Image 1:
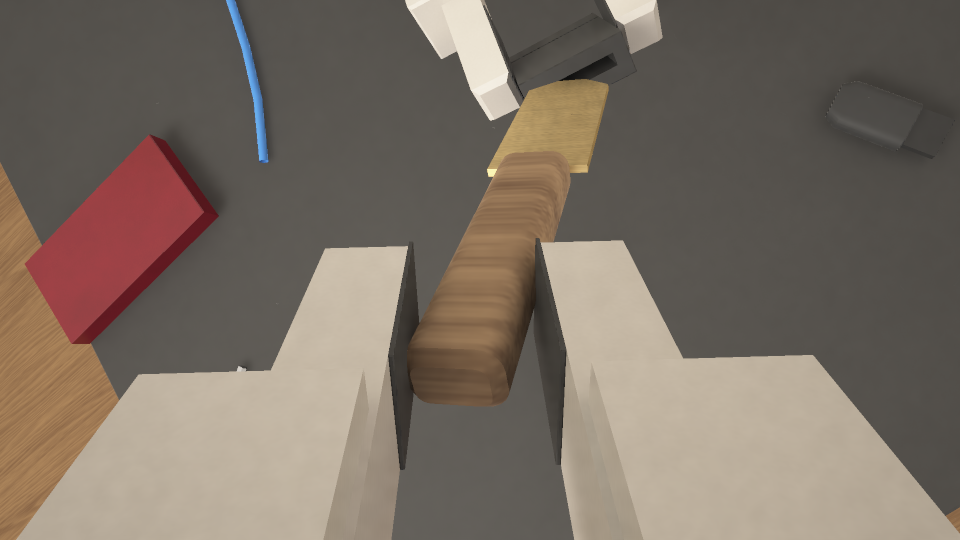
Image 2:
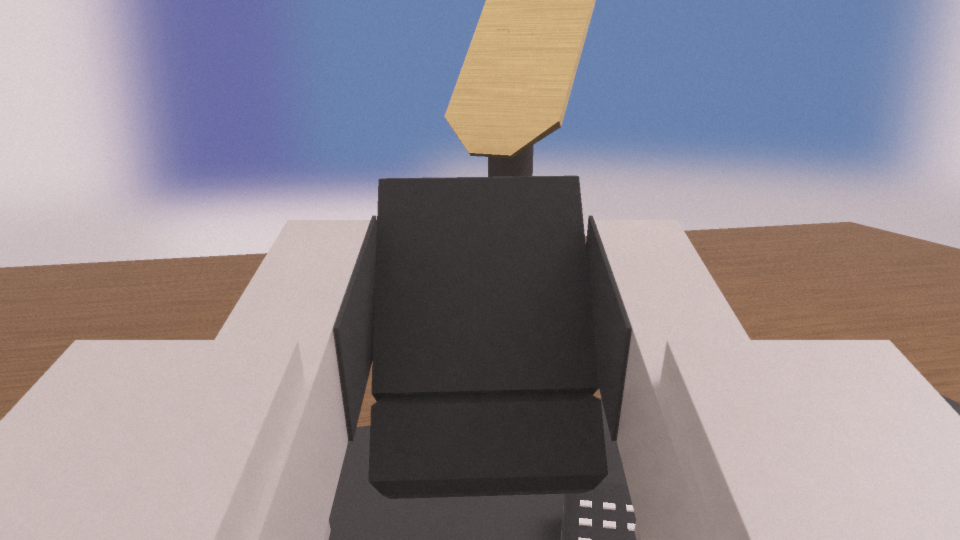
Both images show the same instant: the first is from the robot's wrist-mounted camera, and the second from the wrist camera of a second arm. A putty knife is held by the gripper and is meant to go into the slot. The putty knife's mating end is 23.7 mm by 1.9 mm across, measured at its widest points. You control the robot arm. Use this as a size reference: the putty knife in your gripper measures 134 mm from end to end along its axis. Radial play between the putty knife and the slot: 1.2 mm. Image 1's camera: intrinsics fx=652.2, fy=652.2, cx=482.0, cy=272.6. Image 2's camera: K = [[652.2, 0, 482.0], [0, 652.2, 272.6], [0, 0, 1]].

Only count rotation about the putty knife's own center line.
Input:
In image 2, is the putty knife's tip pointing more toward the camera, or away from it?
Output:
Toward
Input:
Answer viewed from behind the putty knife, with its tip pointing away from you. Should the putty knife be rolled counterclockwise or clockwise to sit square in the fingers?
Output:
Clockwise
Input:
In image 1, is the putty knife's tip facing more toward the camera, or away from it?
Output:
Away
